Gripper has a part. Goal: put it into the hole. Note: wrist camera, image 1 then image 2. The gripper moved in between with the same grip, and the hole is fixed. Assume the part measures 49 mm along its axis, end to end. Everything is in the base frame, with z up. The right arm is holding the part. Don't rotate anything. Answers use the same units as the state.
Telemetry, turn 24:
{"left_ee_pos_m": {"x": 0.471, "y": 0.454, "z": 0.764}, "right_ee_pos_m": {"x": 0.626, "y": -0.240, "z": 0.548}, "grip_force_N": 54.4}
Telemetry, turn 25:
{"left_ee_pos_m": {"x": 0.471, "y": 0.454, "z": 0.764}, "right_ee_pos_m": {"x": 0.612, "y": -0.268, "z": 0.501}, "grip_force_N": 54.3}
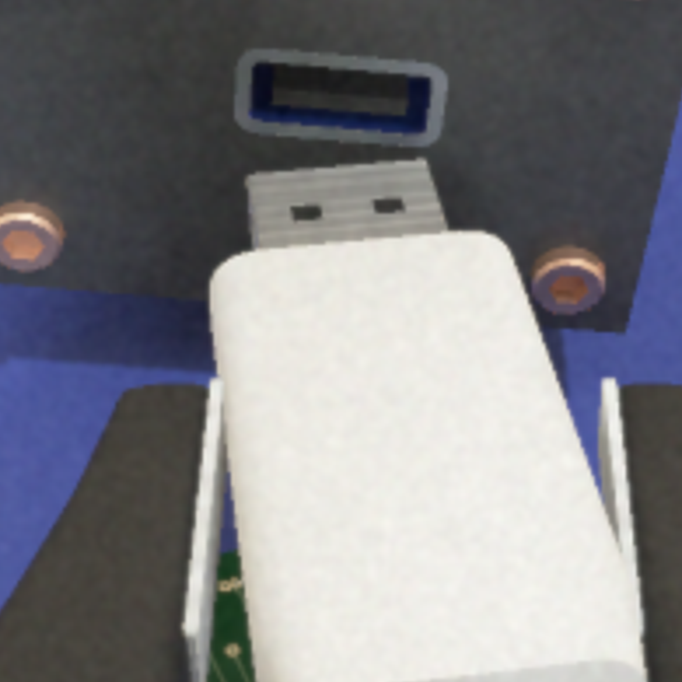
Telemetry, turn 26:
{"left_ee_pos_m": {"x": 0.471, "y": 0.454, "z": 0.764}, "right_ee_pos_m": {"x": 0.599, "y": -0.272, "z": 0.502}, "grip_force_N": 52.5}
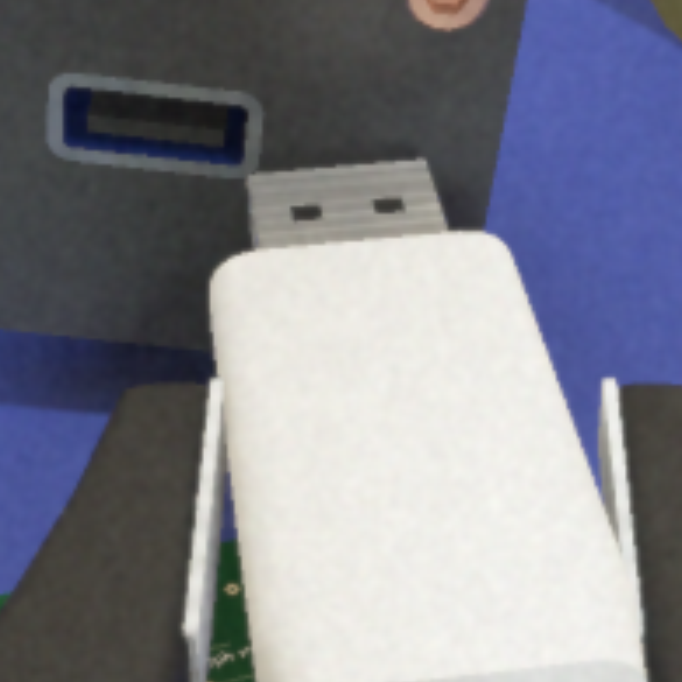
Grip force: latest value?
52.5 N
